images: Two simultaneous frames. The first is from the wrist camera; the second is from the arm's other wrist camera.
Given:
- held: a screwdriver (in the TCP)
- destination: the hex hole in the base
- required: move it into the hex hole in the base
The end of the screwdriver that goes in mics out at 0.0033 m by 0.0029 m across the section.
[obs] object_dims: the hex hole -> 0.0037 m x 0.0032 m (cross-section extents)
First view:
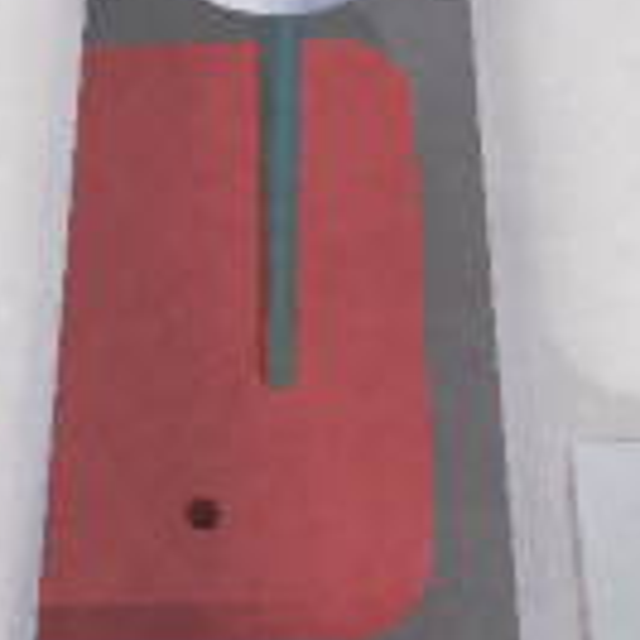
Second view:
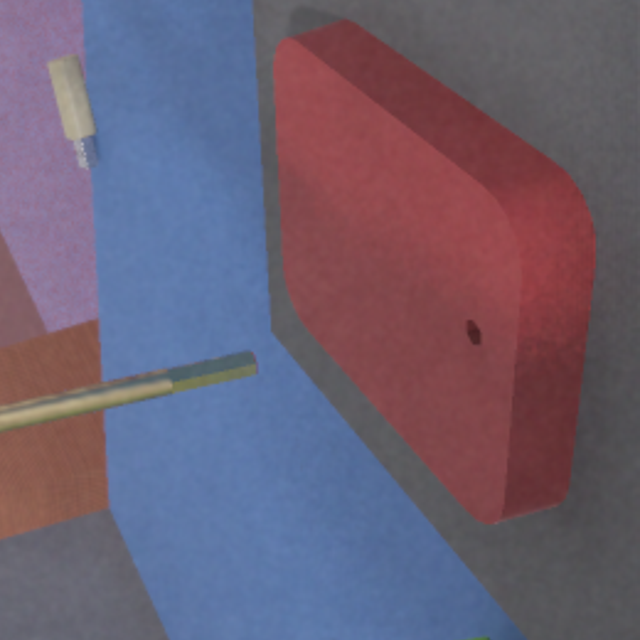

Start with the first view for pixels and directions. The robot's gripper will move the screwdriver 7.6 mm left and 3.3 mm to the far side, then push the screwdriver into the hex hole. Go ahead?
Not yet. Tilt the screwdriver's tail end 2 degrees left and 4 degrees to the near side, pivoting on its tip. Then make that move, and slide it straight in.
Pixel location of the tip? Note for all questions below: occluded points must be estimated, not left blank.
(278, 376)
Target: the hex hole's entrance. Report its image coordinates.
(203, 513)
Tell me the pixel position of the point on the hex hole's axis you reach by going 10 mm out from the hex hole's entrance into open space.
(197, 457)
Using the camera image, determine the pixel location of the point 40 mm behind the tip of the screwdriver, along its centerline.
(278, 52)
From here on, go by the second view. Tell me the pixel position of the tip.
(253, 362)
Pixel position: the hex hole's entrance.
(473, 333)
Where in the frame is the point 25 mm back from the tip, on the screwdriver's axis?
(43, 409)
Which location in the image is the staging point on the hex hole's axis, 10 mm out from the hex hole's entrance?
(390, 357)
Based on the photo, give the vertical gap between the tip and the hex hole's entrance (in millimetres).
27.5 mm
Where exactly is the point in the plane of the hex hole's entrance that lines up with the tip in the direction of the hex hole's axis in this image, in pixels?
(488, 291)
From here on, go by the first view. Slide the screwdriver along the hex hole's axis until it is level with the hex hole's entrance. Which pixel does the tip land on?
(289, 538)
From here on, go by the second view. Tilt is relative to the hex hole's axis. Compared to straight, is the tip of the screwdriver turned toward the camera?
Yes
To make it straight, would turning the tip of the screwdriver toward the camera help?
No
